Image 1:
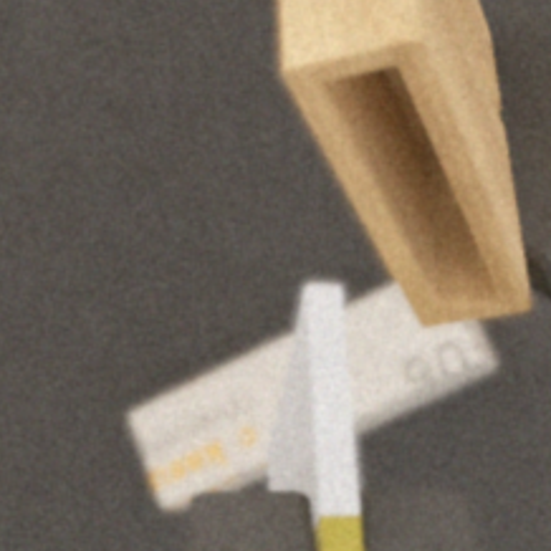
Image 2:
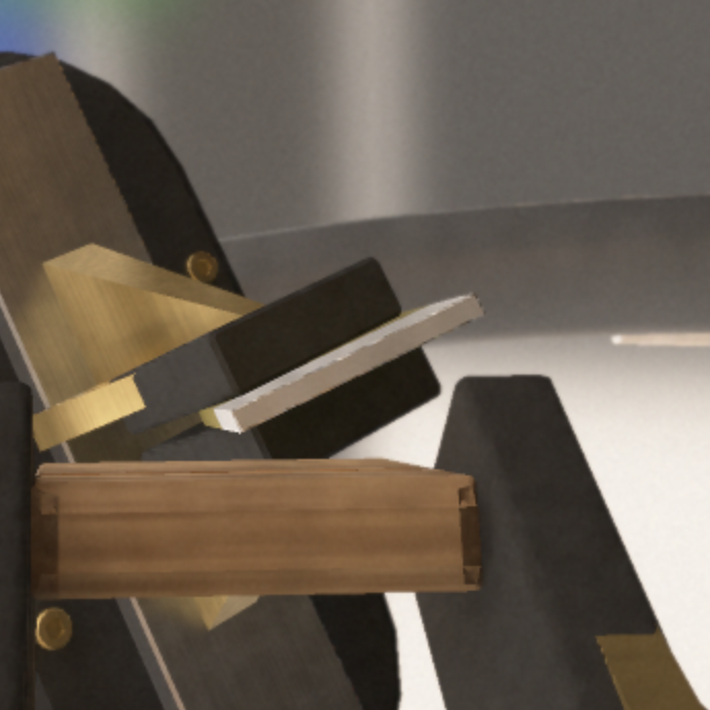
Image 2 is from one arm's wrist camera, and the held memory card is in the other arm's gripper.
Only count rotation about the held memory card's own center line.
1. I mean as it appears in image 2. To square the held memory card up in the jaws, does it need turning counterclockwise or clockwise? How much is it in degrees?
0 degrees
